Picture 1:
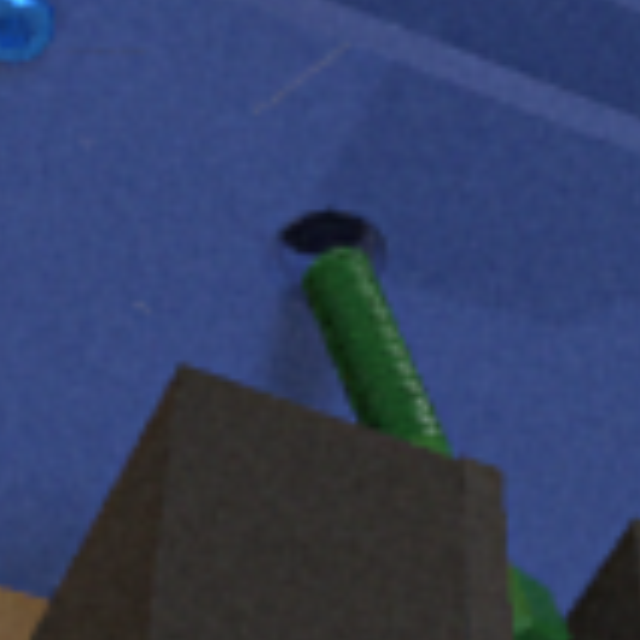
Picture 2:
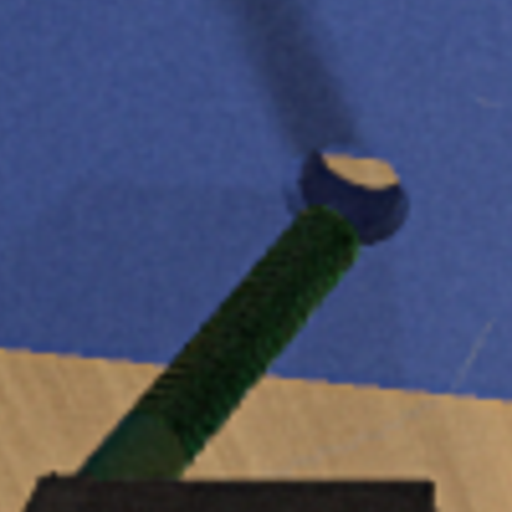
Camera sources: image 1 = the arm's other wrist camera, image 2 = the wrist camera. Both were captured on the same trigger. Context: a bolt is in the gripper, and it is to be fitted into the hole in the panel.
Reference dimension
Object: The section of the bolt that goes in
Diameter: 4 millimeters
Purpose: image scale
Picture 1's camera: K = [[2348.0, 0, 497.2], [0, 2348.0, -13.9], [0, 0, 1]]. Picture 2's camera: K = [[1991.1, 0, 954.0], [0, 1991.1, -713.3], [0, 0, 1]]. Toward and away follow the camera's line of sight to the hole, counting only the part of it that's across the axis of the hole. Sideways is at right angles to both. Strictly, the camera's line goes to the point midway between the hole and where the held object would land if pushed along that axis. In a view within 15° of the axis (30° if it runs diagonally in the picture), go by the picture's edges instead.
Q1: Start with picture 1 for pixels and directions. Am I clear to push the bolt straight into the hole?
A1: Not yet. Swing the bolt's tail end 13° left and 8° towards the camera, pivoting on its leading end. Then push it straight in.
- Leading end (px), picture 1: (335, 273)
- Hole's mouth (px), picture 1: (326, 258)
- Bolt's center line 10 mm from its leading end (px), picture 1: (393, 410)
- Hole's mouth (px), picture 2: (345, 196)
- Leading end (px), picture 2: (330, 233)
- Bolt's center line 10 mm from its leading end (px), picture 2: (202, 386)
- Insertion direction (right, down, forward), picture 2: [0.06, -0.34, 0.94]
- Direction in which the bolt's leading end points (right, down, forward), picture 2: [0.33, -0.30, 0.90]
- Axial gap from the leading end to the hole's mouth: 2 mm
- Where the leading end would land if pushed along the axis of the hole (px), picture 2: (343, 205)
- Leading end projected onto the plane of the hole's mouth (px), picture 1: (333, 251)

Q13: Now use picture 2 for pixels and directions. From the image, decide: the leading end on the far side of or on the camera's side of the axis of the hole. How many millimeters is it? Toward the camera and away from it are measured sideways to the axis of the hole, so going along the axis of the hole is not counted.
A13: Far side, 1 mm

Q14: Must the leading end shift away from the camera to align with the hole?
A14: No
